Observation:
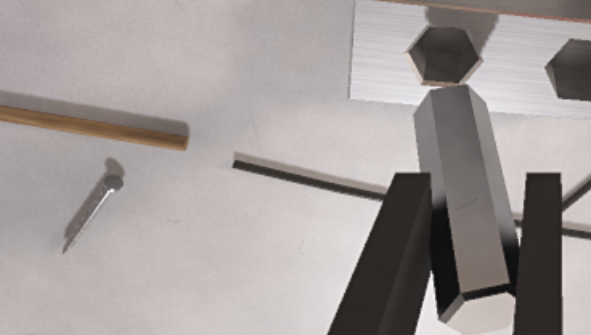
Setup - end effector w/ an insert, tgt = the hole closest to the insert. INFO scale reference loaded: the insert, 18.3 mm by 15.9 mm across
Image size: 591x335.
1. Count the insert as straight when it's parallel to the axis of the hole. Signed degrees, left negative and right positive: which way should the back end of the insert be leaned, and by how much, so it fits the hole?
-11°
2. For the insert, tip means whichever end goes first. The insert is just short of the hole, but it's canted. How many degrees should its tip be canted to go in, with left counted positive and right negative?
-11°
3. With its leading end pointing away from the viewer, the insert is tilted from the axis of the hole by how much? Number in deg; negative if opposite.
-13
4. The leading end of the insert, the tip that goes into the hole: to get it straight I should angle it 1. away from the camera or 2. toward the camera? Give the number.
1
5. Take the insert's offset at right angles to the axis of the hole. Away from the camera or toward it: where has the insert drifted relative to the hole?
Away from it
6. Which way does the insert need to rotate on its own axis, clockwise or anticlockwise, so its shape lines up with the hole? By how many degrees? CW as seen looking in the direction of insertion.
9° clockwise
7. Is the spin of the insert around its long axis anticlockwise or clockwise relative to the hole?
Anticlockwise
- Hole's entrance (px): (443,57)
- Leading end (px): (449,105)
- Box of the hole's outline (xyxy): [409, 28, 477, 85]
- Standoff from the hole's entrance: 11.9 mm
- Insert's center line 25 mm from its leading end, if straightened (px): (444,170)
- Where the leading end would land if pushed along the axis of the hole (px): (451,80)
